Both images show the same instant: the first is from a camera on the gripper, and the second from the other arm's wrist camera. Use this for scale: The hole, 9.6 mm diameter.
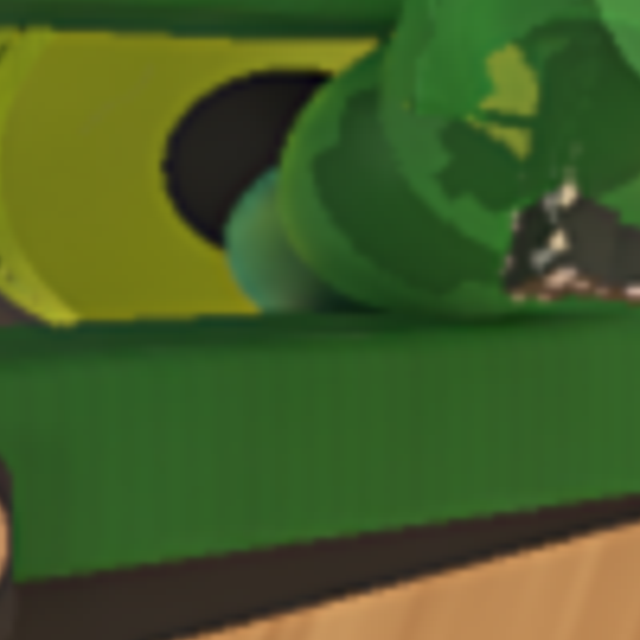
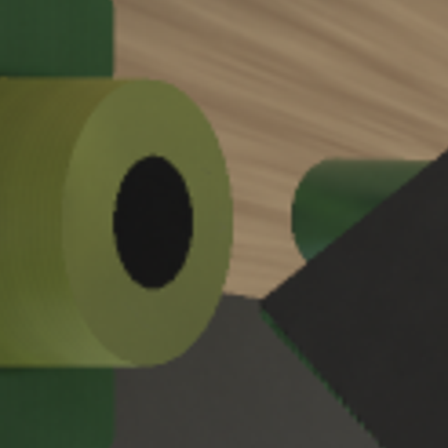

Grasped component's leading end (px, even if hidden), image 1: (350, 247)
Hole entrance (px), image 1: (296, 167)
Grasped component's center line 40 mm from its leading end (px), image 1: (608, 97)
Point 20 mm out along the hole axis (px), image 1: (402, 181)
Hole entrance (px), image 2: (154, 222)
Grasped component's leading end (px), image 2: (329, 215)
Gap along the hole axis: 10.4 mm
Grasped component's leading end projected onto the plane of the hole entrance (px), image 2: (181, 215)
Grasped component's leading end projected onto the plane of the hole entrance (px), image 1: (297, 236)
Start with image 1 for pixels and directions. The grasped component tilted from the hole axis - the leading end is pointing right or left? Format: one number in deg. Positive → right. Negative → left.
0
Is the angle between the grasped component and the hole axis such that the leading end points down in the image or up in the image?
Down
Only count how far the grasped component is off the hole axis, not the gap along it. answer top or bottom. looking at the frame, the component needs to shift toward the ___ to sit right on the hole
top
